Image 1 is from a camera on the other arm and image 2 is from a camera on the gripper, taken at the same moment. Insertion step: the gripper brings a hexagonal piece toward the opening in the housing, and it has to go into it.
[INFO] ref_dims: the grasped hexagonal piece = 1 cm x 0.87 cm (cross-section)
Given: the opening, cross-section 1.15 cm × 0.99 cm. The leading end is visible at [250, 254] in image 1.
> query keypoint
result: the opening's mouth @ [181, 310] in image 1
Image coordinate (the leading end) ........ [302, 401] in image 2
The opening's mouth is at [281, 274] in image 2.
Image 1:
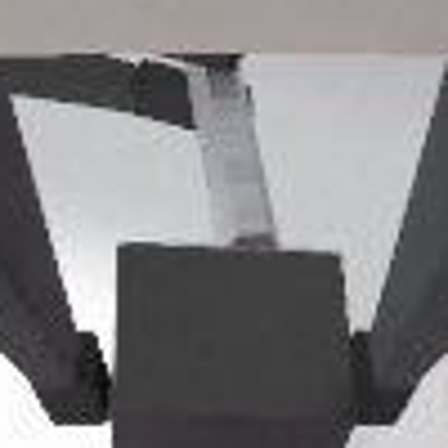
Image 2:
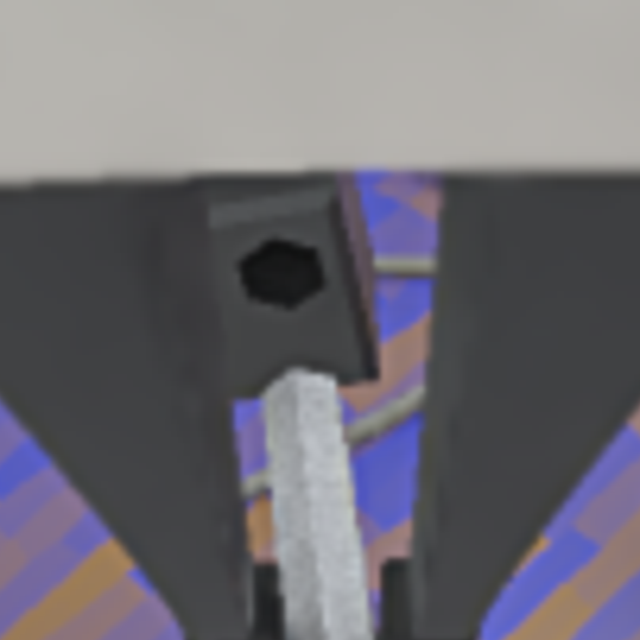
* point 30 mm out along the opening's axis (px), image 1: [180, 157]
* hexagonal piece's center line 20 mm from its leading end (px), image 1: [232, 163]
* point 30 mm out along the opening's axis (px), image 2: [280, 443]
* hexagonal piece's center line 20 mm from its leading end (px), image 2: [314, 504]
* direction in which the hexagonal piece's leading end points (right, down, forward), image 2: [-0.09, -0.66, 0.74]
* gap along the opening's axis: 11.1 mm
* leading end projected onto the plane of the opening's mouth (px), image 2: [301, 341]
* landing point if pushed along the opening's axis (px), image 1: [253, 314]

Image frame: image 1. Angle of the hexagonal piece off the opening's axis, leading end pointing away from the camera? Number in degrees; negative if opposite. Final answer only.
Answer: -4

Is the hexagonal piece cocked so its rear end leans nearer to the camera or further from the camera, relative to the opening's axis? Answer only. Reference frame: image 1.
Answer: further

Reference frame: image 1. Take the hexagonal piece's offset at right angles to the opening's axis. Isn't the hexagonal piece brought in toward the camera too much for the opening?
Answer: No

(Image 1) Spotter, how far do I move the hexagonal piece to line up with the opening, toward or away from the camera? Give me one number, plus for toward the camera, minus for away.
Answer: +1.6 mm

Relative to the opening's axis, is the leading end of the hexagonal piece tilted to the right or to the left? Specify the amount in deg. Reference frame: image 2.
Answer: 4° left

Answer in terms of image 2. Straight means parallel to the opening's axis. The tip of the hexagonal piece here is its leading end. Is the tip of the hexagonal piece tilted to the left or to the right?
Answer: The tip is tilted to the left.
